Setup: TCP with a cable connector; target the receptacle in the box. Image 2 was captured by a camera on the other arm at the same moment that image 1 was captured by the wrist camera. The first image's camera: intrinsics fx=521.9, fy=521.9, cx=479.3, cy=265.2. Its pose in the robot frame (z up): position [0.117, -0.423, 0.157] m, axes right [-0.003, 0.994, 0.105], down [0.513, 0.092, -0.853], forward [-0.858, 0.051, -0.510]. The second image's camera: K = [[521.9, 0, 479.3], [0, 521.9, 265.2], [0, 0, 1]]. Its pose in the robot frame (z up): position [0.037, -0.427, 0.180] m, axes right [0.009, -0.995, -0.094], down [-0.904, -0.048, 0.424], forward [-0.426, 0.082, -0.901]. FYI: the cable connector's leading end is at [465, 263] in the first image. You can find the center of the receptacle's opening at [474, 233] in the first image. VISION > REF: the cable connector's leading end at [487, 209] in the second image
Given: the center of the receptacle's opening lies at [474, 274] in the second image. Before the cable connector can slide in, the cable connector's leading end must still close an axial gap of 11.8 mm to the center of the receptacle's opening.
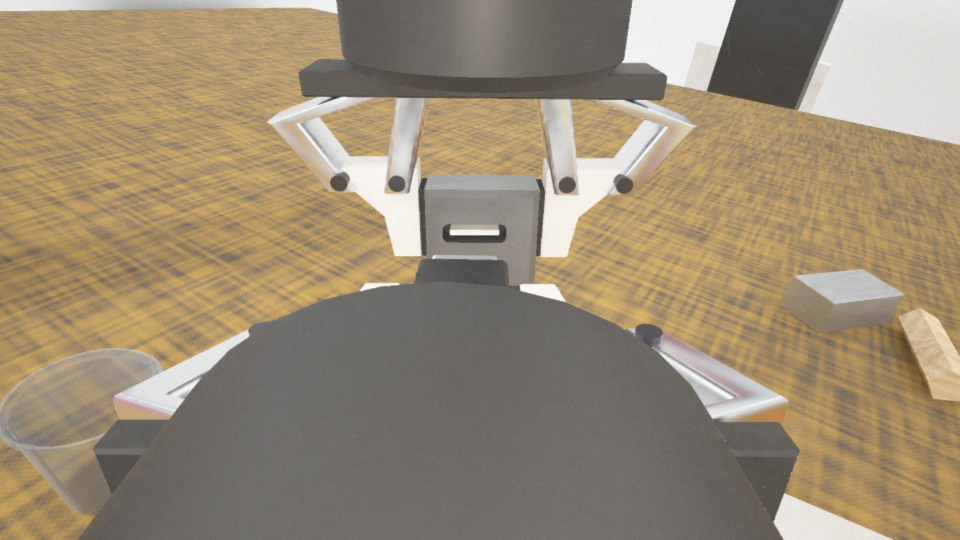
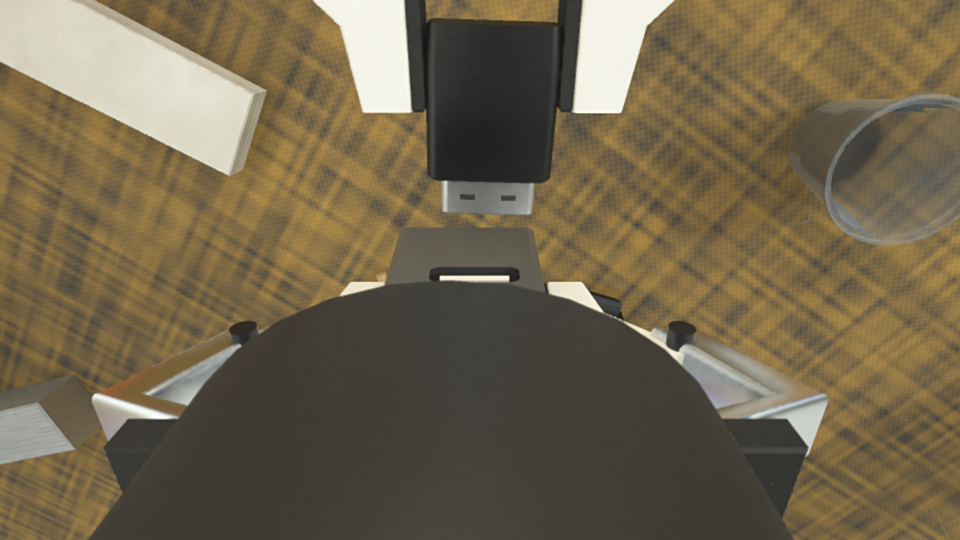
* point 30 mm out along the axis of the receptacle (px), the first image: [474, 286]
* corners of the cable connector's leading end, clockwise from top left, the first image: [432, 254], [498, 255], [497, 271], [432, 270]
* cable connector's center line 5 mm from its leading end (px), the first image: [464, 272]
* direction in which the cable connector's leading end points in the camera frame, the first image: [0.02, -0.46, 0.89]
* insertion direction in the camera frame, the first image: [-0.01, -0.43, 0.90]
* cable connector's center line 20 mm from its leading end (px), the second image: [491, 95]
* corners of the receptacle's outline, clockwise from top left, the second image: [430, 267], [518, 267], [520, 281], [428, 281]
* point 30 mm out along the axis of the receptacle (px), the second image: [473, 112]
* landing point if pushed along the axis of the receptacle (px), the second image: [486, 266]
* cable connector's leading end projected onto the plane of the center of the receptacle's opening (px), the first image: [465, 244]
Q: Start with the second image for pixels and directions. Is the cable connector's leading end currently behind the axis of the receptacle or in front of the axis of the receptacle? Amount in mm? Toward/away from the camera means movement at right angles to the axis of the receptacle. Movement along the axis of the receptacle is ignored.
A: 3 mm behind
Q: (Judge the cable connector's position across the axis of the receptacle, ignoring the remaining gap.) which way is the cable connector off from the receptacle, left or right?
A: right
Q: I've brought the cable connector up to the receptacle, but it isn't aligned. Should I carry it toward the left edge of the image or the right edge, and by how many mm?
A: The left edge, 2 mm
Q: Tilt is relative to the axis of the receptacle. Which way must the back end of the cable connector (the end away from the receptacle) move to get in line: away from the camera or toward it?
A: Toward it
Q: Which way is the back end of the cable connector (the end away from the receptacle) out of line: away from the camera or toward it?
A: Away from the camera
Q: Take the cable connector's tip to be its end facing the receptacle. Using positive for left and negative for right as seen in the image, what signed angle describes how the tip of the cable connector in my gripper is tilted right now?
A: 2°
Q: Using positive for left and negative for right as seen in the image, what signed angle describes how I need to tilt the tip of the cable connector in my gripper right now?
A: -2°
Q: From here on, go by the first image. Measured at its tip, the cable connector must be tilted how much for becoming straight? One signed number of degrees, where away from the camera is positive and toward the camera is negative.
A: +2°
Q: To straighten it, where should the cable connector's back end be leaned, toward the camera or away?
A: It should be leaned toward the camera.
